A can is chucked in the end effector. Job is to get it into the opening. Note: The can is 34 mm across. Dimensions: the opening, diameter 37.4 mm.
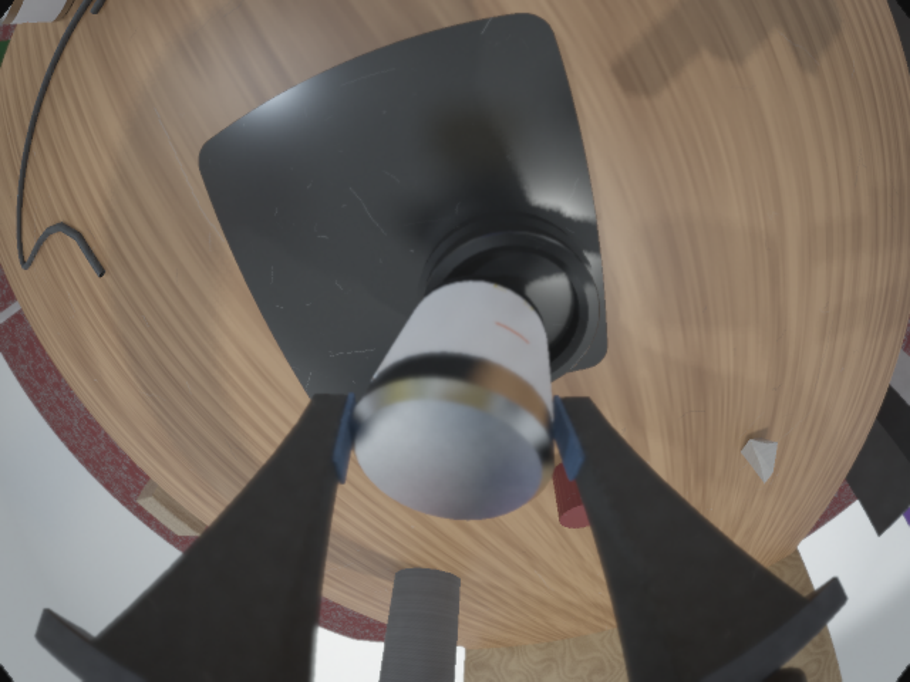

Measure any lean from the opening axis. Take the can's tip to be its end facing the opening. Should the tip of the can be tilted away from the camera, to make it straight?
No

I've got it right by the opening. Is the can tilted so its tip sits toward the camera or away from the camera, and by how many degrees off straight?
Tip away from the camera, 2°
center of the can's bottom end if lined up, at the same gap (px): [512, 326]
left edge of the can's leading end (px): [423, 336]
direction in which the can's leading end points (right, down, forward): [0.17, -0.51, 0.85]

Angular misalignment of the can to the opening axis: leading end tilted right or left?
right

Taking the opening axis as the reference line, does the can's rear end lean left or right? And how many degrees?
left, 7 degrees
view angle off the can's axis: 30 degrees
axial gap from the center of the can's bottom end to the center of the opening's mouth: 2.0 mm
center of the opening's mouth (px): [511, 322]

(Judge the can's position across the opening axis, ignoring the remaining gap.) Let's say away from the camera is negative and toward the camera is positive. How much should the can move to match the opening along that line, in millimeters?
+1.6 mm

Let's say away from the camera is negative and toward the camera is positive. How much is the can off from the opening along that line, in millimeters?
-1.6 mm
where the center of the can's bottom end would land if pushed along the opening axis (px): [478, 331]
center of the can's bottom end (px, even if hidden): [478, 335]
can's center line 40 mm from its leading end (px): [449, 454]
